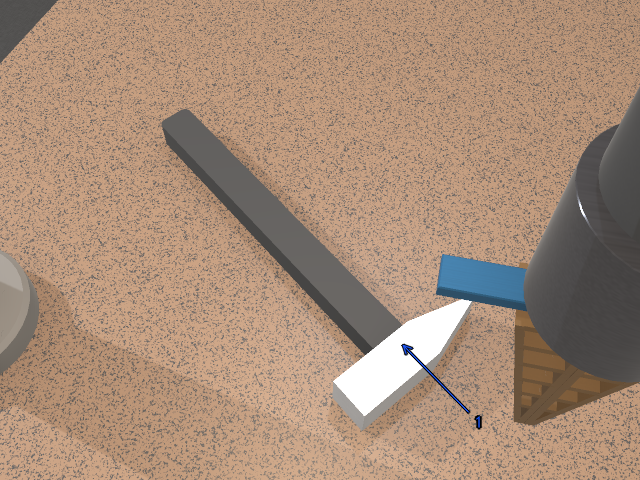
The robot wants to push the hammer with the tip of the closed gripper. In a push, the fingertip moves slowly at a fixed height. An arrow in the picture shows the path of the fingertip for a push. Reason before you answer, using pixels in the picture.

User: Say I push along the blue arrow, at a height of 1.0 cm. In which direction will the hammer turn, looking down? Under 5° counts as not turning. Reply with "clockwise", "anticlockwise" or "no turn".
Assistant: Center of mass: [381, 343]
Path: [468, 412] to [403, 345]
Looking along the push, its line passes 0.9 cm right of the center of mass.
Pushing on the right turns it counterclockwise.
Answer: anticlockwise
